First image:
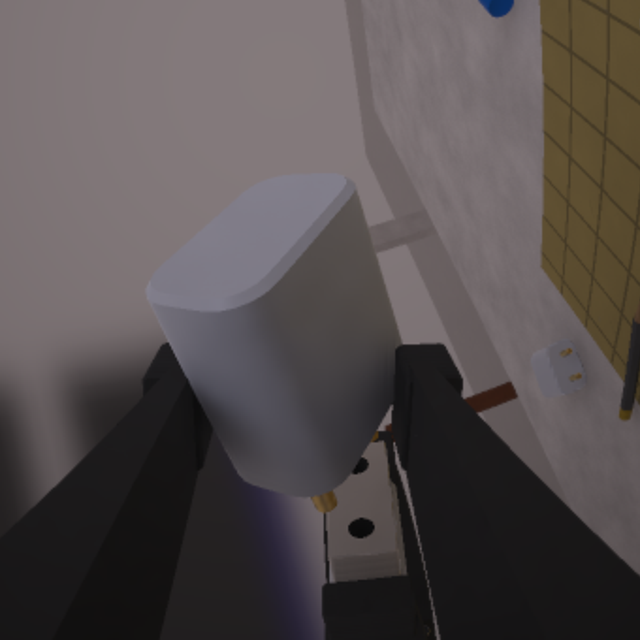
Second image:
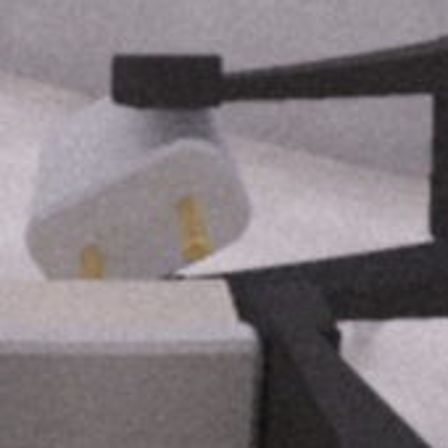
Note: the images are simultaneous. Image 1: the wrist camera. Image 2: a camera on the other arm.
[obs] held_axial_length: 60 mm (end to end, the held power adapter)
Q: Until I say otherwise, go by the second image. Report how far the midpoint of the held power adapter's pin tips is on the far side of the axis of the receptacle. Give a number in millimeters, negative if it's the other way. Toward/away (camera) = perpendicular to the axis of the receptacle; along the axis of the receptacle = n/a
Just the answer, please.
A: -1
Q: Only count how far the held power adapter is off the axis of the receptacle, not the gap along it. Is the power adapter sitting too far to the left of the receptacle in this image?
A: No
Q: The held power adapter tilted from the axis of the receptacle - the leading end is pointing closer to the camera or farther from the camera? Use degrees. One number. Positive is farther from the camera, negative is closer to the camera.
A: +8.5
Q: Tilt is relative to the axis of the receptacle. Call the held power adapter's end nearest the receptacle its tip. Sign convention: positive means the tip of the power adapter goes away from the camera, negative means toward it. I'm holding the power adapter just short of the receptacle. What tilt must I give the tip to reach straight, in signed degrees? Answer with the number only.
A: -8.5
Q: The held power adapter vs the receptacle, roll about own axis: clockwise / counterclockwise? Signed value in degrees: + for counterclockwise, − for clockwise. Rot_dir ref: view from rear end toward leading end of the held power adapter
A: -29.5
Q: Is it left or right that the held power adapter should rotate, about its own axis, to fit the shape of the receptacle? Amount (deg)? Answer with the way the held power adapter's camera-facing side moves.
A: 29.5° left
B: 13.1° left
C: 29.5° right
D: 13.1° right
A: C
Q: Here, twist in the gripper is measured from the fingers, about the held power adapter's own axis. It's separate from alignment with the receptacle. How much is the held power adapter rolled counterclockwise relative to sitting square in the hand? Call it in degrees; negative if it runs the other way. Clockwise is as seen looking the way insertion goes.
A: -29.8
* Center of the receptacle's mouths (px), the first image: (358, 495)
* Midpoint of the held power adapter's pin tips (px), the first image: (349, 470)
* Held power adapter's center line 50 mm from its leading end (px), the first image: (271, 277)
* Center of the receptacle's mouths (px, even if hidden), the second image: (105, 326)
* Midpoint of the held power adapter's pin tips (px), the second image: (142, 278)
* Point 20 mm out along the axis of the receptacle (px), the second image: (105, 274)
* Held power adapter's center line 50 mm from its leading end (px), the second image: (132, 155)
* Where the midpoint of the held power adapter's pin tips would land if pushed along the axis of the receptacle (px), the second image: (146, 320)
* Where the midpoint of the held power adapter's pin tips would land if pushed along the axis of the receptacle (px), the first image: (356, 515)
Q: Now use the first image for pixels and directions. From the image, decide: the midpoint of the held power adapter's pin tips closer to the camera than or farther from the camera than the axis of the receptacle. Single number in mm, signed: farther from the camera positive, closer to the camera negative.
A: -6
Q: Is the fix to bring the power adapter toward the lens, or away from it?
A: Away from the lens, 6 mm.
